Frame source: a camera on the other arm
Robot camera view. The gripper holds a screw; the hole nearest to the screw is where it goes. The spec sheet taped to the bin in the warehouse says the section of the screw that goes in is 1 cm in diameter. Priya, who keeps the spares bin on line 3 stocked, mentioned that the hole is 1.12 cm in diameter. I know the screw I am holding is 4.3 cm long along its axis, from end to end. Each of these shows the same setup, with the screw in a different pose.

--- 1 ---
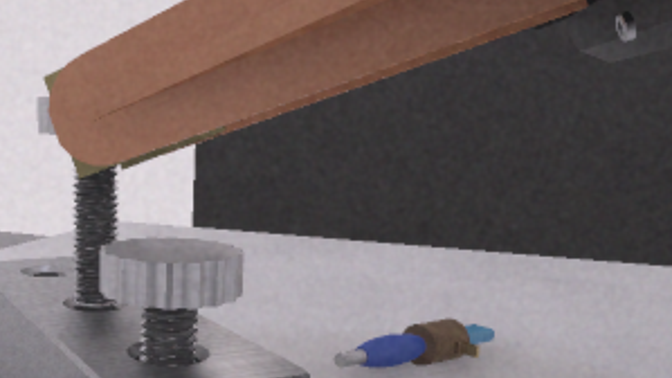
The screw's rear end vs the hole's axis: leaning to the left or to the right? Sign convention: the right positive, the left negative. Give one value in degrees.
0

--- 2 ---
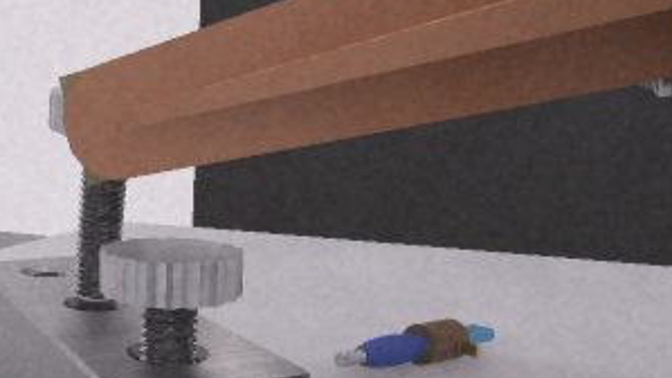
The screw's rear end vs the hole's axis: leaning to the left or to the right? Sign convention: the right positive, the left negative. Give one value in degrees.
4

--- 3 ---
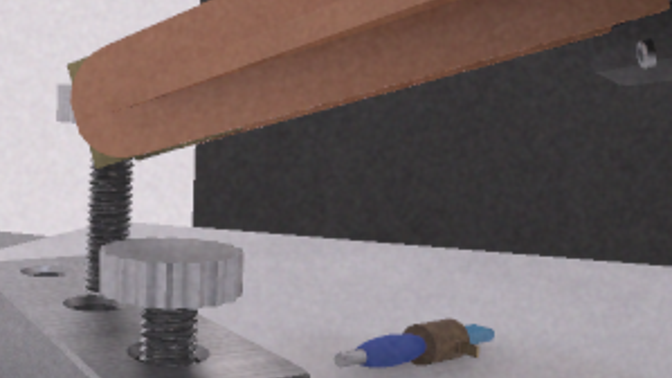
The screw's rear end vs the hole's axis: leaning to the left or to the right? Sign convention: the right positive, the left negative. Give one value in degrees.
3

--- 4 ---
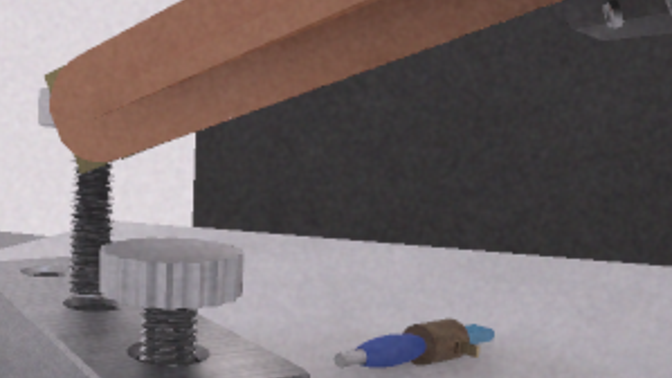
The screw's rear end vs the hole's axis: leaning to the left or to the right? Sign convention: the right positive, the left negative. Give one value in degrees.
2

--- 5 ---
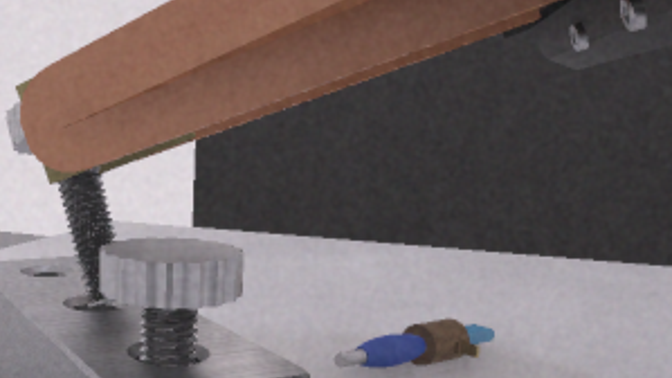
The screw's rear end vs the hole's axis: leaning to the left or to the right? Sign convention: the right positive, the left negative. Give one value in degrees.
-14

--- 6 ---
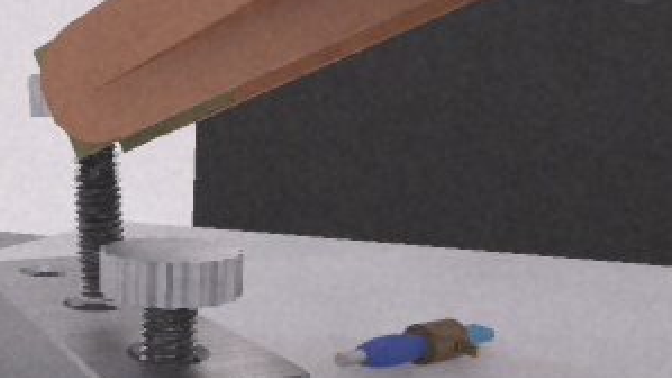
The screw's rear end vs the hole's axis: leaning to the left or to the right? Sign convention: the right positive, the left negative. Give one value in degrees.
-3

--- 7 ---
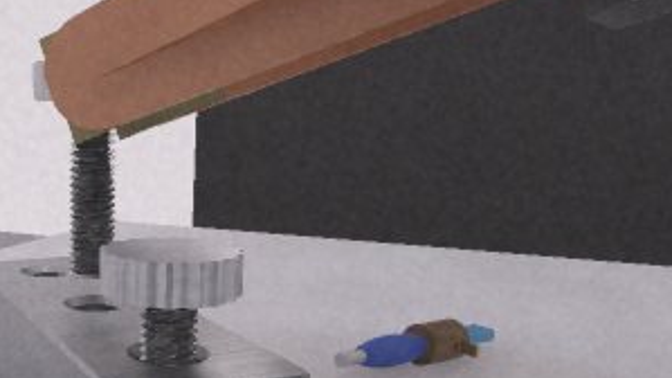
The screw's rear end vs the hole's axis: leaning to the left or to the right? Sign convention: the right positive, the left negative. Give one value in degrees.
0

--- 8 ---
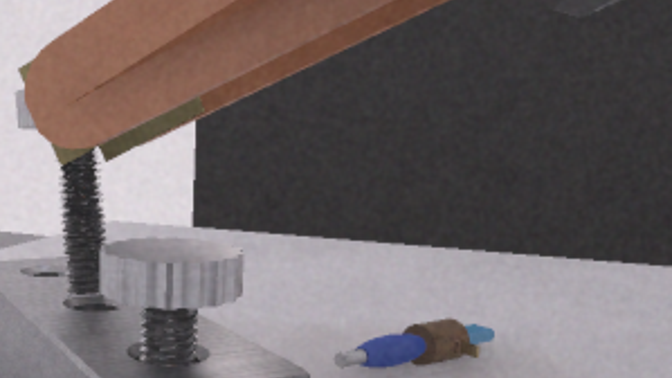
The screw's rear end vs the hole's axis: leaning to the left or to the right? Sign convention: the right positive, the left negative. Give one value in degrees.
-4
